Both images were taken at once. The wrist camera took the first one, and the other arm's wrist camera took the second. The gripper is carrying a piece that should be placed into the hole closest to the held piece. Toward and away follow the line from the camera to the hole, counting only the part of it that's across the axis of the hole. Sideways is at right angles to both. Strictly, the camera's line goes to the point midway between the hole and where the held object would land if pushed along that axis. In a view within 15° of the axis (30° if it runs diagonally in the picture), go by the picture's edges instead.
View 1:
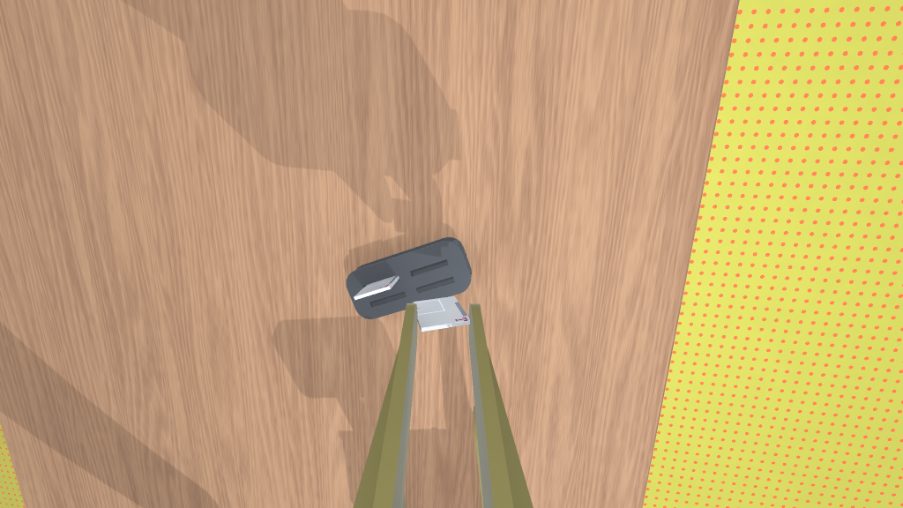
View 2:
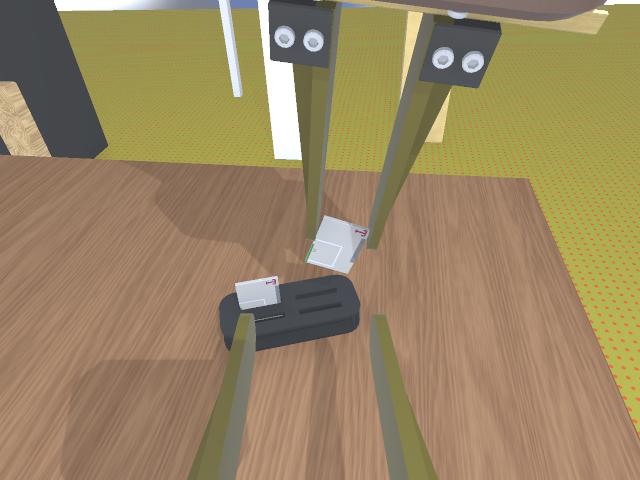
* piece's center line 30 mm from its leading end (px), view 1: [445, 324]
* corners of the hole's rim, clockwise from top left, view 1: [415, 288], [453, 276], [455, 282], [417, 293]
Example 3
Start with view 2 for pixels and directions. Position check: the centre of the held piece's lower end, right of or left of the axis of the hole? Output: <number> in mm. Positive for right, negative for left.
4
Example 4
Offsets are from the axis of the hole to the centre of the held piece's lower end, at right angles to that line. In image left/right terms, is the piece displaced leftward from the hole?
No
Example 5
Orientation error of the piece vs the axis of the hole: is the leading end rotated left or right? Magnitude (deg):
left, 19°
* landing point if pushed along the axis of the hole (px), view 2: [327, 306]
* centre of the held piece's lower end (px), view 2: [326, 266]
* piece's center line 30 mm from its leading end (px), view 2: [345, 226]
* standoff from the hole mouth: 31 mm
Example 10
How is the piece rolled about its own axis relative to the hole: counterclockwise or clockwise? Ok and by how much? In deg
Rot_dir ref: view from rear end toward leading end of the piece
clockwise, 17°
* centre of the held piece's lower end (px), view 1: [433, 300]
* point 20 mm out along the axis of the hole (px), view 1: [430, 295]
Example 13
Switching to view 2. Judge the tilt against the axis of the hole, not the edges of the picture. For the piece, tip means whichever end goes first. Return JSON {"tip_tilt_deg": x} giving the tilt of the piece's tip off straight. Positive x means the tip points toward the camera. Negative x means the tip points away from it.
{"tip_tilt_deg": -4}
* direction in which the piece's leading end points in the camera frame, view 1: [-0.21, -0.24, 0.95]
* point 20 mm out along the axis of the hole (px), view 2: [319, 283]
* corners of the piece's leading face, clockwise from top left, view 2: [305, 259], [347, 271], [347, 274], [304, 262]
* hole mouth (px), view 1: [435, 285]
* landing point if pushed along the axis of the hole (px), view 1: [441, 283]
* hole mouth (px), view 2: [320, 308]
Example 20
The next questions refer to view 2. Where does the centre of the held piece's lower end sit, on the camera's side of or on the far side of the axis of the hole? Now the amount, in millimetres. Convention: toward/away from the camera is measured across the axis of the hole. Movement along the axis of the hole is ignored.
far side, 1 mm
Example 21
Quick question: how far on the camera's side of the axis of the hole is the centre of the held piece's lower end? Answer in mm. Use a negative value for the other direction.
-1
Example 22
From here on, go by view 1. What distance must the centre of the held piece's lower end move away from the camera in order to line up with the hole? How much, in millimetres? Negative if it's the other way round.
3
